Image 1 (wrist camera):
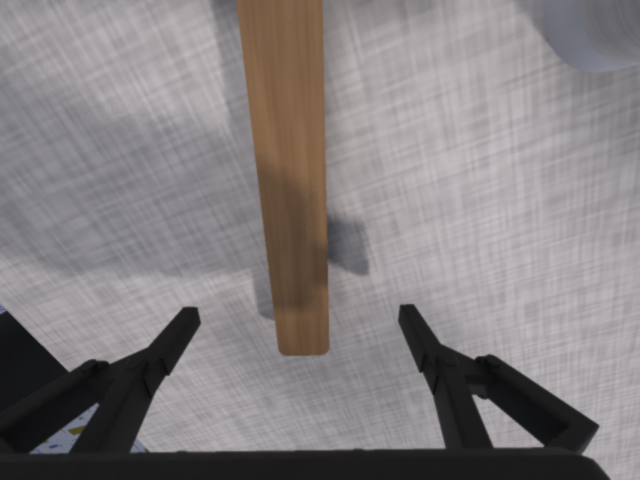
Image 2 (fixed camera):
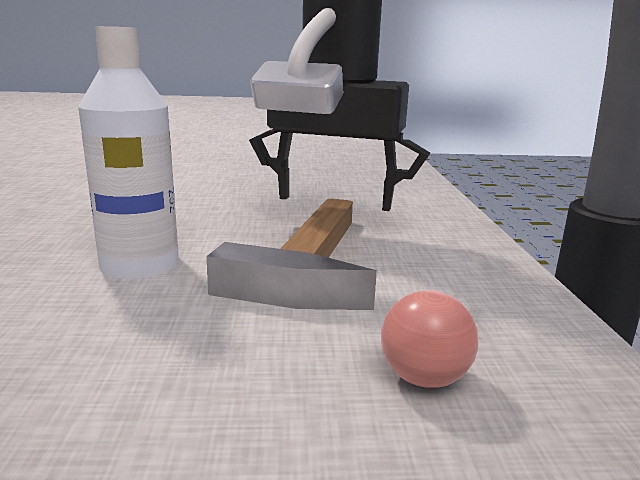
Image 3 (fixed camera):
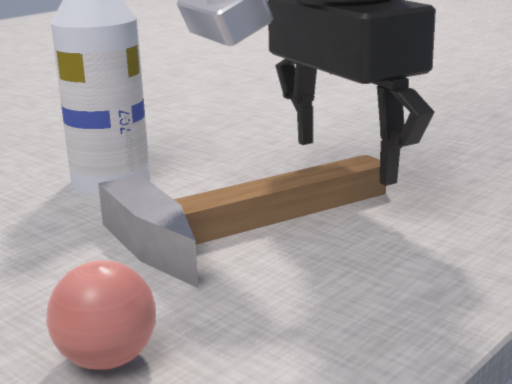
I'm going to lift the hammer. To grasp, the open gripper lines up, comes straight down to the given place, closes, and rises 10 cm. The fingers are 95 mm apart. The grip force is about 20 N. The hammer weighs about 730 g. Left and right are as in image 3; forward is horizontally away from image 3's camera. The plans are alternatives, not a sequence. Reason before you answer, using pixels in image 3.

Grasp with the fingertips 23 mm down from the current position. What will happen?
Open fingertips: (308, 172) and (384, 213)
Their height above the table: 4 mm
Way in: clear.
The fingers overlap it by 19 mm from their tips.
Width at the pads: 27 mm
Once gripped, the pads press on it head-on.
Weight: about 730 g
Center of mass: (160, 220), 142 mm horizontally from the middle of where it's gripped
That's more twist than the pads can resist.
Answer: It swings in the fingers, since they grip too far from its center of mass.

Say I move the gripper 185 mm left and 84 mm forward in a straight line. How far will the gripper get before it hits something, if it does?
Path of the gripper's tip: (344, 161) to (107, 133)
Height above the table: 27 mm to 27 mm
After 72 mm, the body of the gripper hits the bottle at (102, 22).
Answer: About 72 mm

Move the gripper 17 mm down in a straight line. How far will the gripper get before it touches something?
Path of the gripper's tip: (344, 161) to (343, 183)
Height above the table: 27 mm to 10 mm
Nothing is in the way.
Answer: All the way
